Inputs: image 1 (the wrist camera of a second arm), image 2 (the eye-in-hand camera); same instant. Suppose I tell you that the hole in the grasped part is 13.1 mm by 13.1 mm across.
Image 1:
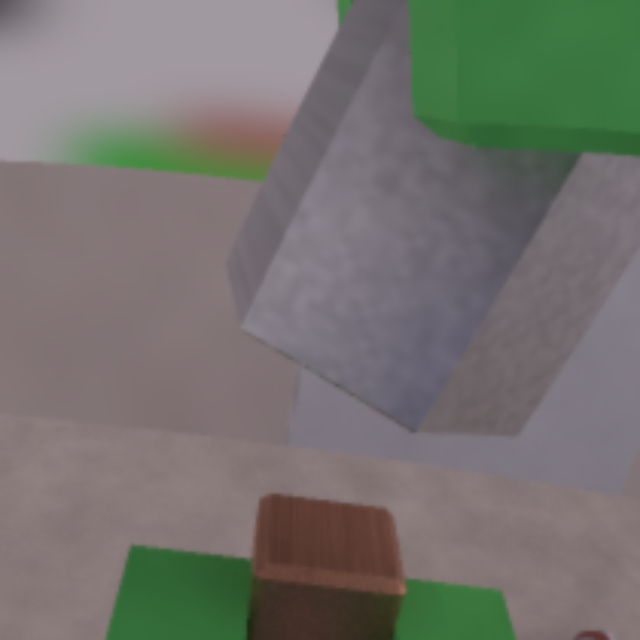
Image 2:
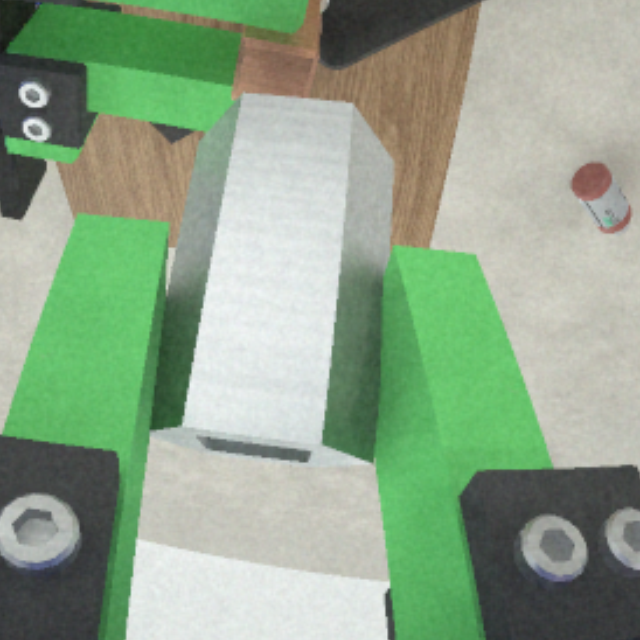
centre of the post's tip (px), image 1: [330, 533]
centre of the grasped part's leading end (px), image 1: [368, 347]
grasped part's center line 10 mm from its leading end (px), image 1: [426, 243]
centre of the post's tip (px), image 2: [273, 79]
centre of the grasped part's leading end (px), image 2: [296, 148]
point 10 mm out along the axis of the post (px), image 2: [268, 116]
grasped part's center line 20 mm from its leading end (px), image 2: [279, 276]
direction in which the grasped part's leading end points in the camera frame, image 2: [0.14, -0.90, 0.41]
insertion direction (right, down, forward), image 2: [0.10, -0.75, 0.65]
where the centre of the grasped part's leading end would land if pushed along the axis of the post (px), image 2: [301, 88]
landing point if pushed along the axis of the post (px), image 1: [336, 505]
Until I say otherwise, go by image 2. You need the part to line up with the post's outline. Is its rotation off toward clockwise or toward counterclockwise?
It's off toward counterclockwise.
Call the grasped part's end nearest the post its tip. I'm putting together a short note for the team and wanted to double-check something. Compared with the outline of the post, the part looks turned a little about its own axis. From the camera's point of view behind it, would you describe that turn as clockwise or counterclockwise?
Counterclockwise
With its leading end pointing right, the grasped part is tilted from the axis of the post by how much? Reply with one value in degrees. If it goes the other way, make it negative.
1.4
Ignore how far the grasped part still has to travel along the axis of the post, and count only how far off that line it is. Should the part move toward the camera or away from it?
toward
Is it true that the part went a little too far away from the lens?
Yes
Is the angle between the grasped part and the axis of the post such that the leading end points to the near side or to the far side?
near side
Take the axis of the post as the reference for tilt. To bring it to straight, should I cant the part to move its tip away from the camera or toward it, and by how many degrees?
Tip away from the camera, 16.7°
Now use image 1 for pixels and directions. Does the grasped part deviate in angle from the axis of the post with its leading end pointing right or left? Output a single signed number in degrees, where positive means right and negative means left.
-16.5
